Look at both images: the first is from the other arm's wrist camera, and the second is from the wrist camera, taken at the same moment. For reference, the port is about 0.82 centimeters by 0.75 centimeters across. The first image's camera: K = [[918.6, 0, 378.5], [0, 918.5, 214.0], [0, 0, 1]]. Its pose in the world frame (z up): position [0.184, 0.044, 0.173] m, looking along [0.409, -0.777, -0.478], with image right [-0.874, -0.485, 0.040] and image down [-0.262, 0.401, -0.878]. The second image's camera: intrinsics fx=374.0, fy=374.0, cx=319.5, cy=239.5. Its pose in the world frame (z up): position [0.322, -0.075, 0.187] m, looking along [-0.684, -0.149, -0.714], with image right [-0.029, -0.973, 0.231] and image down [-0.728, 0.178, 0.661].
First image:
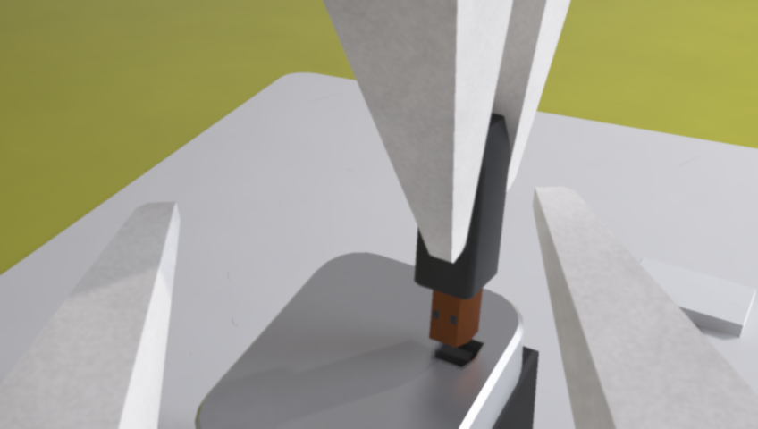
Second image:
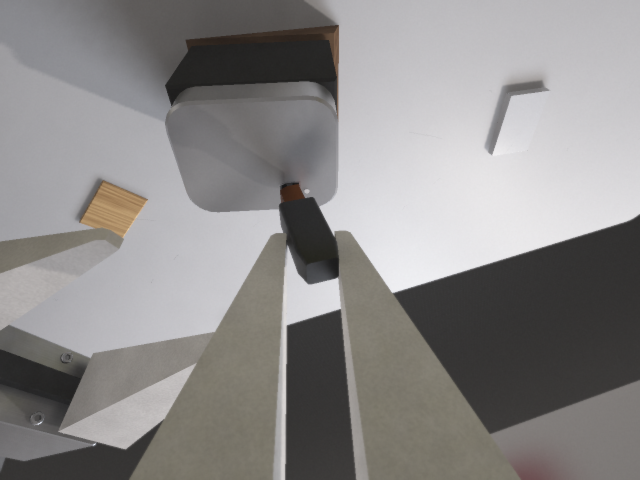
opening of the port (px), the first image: (456, 349)
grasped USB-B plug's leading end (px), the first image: (450, 335)
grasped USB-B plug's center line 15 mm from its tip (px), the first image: (457, 264)
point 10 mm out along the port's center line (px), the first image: (456, 311)
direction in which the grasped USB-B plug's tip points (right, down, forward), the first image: [-0.04, 0.91, 0.41]
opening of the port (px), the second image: (290, 191)
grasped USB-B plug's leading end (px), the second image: (289, 194)
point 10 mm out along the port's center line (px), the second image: (289, 207)
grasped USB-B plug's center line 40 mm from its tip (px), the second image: (320, 264)
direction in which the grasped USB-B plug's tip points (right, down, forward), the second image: [-0.29, -0.63, 0.72]
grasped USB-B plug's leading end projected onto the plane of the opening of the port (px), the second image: (289, 189)
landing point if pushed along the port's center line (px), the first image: (450, 347)
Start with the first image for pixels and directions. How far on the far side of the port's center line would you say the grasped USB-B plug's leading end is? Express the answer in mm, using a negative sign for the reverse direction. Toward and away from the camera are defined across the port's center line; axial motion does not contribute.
0
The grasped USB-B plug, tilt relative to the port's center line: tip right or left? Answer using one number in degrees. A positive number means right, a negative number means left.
-5
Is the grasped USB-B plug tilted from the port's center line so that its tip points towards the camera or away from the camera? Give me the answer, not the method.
towards
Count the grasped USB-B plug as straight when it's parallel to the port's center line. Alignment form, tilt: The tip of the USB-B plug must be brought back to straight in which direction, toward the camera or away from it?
The tip must be brought back 14° away from the camera.
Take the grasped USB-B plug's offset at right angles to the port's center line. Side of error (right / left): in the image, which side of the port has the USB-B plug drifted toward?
Left
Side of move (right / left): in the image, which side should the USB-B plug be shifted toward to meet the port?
Right
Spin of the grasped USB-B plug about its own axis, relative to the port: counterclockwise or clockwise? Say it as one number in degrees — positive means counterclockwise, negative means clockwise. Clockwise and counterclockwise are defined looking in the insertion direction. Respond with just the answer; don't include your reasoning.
-1
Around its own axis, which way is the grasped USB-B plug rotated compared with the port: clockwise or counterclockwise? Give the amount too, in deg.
clockwise, 1°
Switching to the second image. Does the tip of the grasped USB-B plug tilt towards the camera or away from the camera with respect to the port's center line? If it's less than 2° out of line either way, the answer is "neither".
away
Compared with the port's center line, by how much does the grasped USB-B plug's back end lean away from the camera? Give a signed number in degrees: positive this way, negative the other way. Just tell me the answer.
-3
